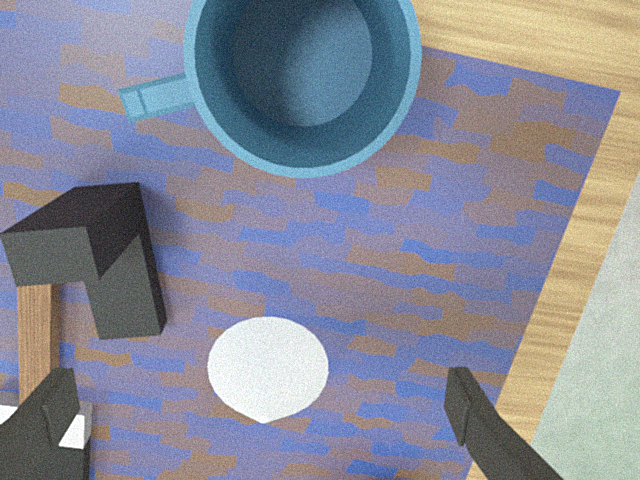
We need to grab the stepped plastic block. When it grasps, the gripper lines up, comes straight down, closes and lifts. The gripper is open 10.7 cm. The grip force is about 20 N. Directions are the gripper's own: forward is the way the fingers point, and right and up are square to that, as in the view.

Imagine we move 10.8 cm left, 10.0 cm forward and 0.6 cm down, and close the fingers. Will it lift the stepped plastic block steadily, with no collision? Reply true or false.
true

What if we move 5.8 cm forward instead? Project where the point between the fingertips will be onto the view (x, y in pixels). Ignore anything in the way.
(274, 295)

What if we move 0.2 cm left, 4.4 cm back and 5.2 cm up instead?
(229, 298)

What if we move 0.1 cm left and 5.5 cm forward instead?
(271, 299)

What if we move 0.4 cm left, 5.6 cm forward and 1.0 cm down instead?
(264, 320)

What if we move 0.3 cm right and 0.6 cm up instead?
(275, 370)

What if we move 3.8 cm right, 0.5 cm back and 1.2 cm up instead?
(401, 362)

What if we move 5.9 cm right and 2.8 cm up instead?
(476, 304)

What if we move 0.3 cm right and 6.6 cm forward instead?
(282, 287)
